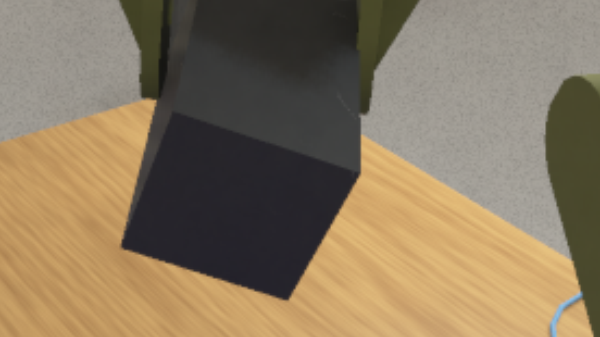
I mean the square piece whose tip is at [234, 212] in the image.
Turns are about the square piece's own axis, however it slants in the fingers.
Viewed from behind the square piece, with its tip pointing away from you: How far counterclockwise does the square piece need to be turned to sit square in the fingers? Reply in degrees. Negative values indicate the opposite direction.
-17
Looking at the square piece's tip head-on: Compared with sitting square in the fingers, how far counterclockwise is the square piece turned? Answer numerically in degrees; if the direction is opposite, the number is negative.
-17
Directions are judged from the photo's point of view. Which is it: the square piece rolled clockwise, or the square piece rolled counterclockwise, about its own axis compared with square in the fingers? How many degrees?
clockwise, 17°
